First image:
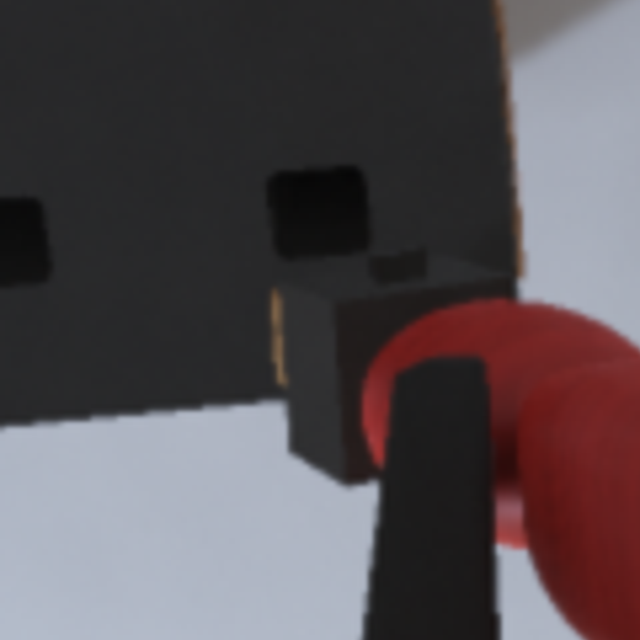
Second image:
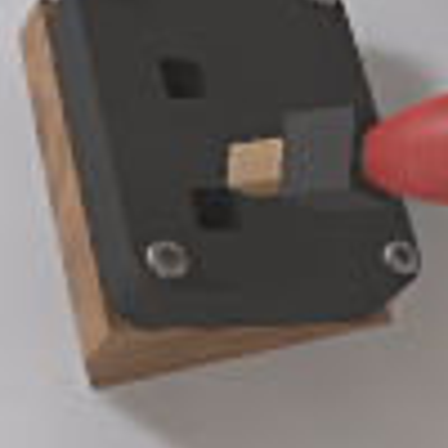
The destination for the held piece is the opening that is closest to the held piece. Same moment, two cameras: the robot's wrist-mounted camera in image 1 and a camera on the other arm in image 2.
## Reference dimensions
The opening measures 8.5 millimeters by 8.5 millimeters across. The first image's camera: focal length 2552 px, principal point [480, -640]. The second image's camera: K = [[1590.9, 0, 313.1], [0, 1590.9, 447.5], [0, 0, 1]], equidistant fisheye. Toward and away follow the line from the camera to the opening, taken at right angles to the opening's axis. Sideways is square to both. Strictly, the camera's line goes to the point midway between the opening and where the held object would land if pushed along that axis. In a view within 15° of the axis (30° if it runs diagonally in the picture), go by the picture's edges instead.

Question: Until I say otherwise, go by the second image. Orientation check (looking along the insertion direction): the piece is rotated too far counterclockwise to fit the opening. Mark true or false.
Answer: False
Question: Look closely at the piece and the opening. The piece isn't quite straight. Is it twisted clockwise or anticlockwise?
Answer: clockwise
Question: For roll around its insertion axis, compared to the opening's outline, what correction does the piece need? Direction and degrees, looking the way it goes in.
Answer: Counterclockwise 6°
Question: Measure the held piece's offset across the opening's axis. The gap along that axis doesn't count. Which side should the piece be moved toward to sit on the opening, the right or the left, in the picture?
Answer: right
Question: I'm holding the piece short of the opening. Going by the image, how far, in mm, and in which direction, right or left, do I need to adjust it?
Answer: 1 mm, right
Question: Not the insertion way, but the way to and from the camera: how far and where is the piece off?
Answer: 1 mm too close to the camera
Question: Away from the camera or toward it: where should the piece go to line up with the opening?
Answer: Away from it
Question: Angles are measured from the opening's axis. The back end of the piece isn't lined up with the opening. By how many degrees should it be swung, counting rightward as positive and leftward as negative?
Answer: -33°
